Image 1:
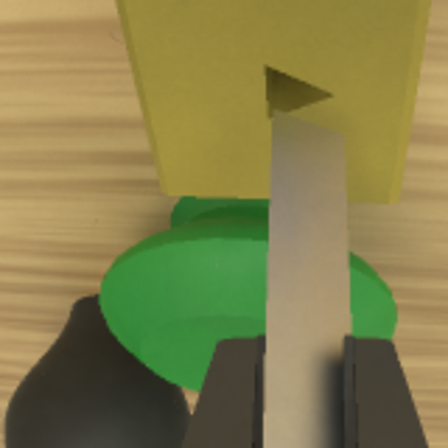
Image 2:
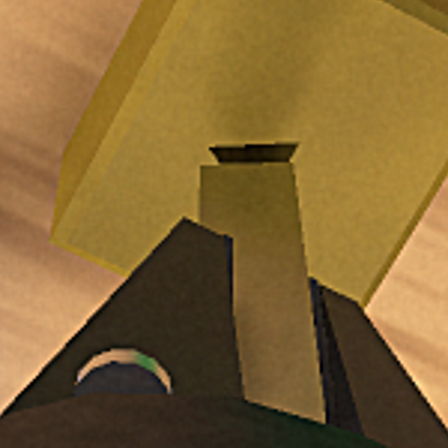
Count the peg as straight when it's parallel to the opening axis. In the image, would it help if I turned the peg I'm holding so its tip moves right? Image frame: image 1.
Yes
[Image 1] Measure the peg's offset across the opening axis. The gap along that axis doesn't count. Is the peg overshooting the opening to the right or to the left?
right
